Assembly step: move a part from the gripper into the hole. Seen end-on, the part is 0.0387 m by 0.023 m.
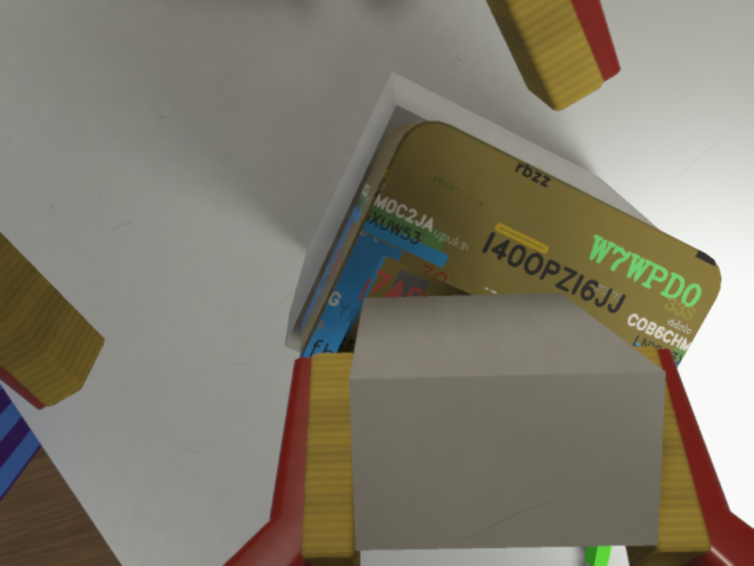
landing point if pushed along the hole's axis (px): (450, 334)
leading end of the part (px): (462, 352)
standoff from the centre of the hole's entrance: 12.3 mm
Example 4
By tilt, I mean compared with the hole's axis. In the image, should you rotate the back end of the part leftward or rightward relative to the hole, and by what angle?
Rightward, 6.1°
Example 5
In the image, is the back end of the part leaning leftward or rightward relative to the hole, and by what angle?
Leftward, 6.1°
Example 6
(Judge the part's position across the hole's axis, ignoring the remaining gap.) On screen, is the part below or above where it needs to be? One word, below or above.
above
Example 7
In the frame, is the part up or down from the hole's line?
It's up from the line in the frame.
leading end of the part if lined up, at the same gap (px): (455, 368)
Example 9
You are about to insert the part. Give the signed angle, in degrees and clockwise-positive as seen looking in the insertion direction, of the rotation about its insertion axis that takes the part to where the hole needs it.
+27.0°
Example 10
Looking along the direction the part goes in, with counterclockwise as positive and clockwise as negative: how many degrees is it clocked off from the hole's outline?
27.0°
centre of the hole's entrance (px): (444, 349)
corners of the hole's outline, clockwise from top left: (383, 254), (556, 333), (501, 437), (329, 366)
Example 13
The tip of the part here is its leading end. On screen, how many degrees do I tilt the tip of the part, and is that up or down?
2.1°, up
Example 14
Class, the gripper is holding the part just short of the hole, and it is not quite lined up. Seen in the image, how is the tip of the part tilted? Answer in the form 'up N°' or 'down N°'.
down 2.1°
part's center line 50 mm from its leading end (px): (504, 459)
